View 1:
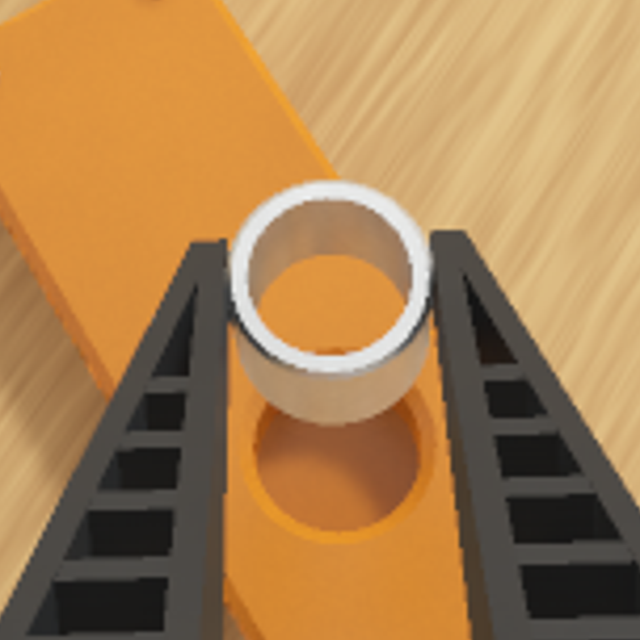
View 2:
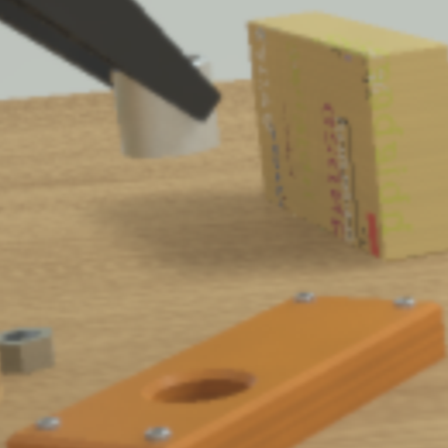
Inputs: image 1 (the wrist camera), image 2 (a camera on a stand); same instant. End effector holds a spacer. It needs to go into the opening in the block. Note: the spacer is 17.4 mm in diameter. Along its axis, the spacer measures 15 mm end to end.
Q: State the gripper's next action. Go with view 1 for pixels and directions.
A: It's lined up and straight, so push it straight in.
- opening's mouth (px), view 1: [337, 444]
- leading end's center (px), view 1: [332, 328]
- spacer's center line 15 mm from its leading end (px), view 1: [329, 277]
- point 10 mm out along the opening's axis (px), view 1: [336, 420]
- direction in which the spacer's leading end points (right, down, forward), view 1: [0.05, 0.44, 0.90]
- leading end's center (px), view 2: [170, 148]
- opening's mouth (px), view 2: [199, 385]
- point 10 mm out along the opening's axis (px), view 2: [193, 332]
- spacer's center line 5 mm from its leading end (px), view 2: [167, 120]
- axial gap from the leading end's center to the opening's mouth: 44 mm
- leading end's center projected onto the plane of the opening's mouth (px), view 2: [198, 385]
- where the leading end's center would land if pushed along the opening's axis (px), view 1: [337, 445]
